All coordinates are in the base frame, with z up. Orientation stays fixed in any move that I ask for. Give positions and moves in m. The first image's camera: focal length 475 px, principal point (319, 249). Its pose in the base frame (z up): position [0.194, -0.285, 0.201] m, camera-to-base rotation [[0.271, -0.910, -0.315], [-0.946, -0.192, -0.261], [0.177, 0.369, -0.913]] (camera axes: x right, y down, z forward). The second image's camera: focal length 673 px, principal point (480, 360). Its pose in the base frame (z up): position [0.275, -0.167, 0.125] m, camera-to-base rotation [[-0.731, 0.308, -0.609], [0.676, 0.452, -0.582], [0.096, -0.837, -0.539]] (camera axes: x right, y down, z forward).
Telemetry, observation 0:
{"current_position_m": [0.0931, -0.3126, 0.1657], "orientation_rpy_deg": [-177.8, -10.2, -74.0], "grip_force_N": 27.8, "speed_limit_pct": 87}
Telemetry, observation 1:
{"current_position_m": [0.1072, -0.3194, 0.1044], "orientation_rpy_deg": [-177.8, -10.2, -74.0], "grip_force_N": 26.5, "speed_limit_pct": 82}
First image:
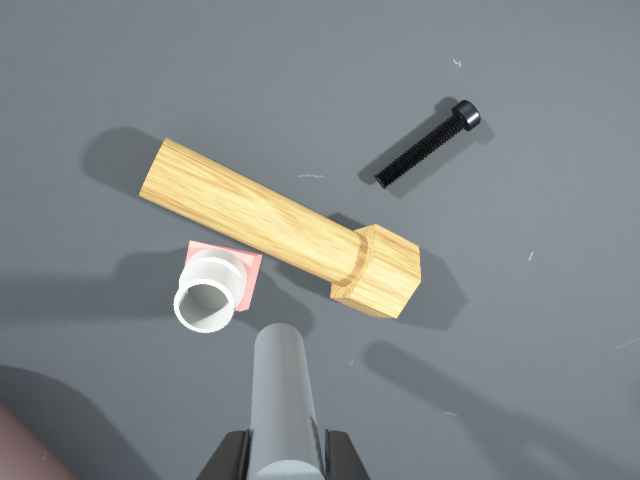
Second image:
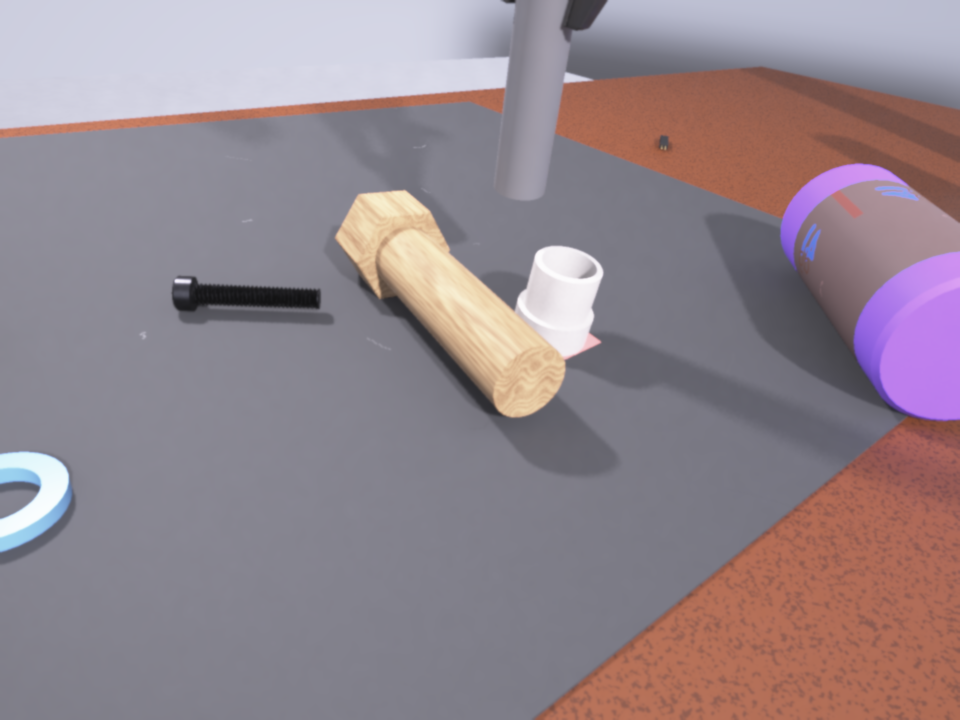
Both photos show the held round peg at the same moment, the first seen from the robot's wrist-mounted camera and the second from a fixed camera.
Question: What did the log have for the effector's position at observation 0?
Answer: [0.0931, -0.3126, 0.1657]
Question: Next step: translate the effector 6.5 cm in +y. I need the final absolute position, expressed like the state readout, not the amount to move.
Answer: [0.1072, -0.2544, 0.1044]
